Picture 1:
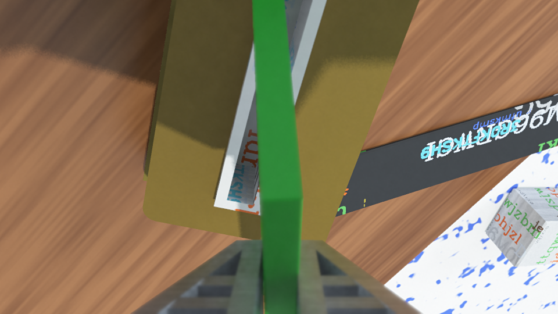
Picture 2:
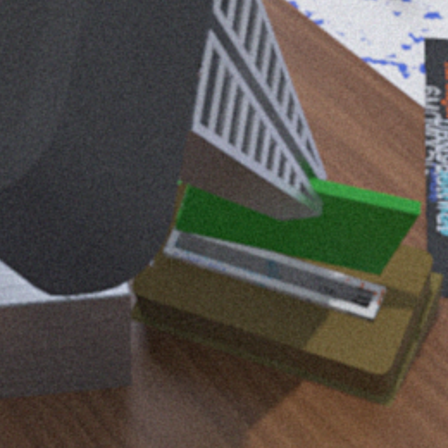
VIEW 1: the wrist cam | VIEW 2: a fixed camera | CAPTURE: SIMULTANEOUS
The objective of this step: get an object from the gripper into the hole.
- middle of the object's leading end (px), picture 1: (269, 133)
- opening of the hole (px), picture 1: (274, 75)
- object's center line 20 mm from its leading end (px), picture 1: (275, 232)
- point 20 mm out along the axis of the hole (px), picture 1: (273, 131)
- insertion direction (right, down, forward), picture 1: [0.00, -0.57, 0.82]
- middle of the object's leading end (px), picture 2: (278, 247)
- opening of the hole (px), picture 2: (272, 269)
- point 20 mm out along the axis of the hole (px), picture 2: (267, 237)
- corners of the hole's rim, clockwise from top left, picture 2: (180, 231), (375, 292), (368, 309), (173, 247)
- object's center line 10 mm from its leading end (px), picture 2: (286, 230)
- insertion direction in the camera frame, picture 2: [0.15, 0.35, 0.93]
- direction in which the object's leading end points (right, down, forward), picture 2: [-0.15, 0.36, 0.92]
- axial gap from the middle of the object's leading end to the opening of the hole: 16 mm
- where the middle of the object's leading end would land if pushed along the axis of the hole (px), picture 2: (281, 272)
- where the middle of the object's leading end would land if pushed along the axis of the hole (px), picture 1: (270, 89)
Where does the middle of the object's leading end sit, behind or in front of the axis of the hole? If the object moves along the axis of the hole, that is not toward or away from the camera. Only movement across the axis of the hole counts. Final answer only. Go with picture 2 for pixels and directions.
in front
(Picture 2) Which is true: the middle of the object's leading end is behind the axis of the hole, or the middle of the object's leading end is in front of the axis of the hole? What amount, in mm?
2 mm in front
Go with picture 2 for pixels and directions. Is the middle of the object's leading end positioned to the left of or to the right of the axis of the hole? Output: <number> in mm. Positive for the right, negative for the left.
3
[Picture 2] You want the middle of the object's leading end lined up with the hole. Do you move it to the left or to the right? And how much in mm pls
3 mm left
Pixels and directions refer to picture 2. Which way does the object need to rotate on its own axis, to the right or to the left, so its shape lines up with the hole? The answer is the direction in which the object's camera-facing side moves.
left
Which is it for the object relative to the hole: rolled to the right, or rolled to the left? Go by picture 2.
right
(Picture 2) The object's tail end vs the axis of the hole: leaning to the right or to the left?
right
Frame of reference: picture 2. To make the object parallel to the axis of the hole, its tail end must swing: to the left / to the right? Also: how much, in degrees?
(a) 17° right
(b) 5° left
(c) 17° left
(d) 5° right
c
